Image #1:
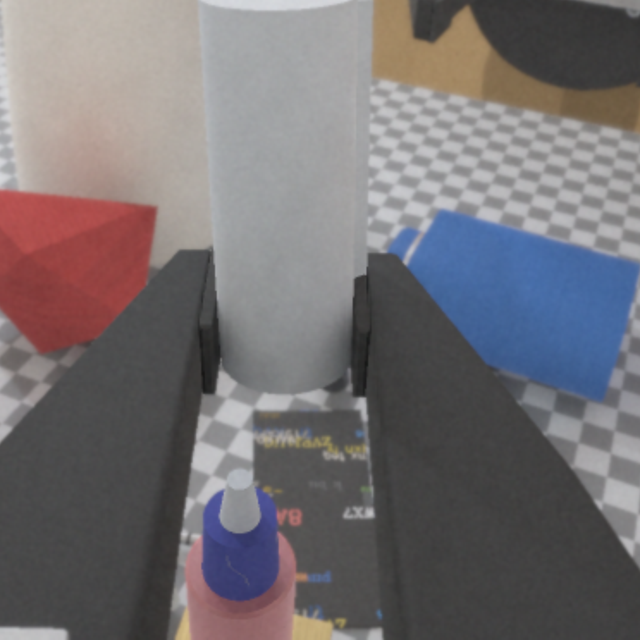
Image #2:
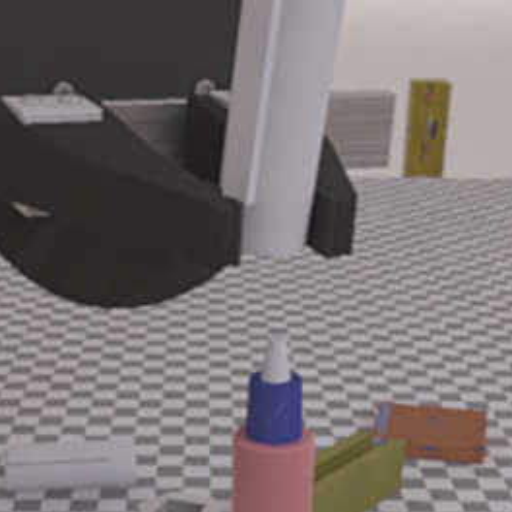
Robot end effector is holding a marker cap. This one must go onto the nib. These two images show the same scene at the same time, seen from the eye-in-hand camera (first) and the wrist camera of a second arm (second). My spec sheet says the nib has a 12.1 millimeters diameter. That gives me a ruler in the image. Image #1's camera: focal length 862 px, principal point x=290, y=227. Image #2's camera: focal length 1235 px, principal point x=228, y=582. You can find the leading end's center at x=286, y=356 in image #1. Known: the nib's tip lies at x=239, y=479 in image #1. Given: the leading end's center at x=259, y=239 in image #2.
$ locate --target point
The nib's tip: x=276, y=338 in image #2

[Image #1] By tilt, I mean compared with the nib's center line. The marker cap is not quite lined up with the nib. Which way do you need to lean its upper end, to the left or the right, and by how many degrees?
To the right, 2°

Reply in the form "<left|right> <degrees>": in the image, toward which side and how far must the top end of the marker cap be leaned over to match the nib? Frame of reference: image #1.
right 2

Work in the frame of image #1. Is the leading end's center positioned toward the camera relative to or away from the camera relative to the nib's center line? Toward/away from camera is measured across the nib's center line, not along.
Away

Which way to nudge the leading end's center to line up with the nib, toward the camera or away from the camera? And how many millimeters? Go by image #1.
Toward, 3.1 mm

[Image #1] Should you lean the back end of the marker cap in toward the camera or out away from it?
toward

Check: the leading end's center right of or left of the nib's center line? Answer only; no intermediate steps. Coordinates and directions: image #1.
Right
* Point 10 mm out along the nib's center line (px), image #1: x=239, y=431
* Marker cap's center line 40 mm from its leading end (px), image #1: x=279, y=53
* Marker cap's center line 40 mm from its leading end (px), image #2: x=292, y=13
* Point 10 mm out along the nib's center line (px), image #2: x=278, y=289
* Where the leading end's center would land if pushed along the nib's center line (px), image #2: x=256, y=346
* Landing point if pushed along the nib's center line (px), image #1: x=282, y=461

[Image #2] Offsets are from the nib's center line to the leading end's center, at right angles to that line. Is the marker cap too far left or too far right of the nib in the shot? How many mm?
Left, 4.0 mm

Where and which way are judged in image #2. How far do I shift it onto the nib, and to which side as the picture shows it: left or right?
4.0 mm to the right
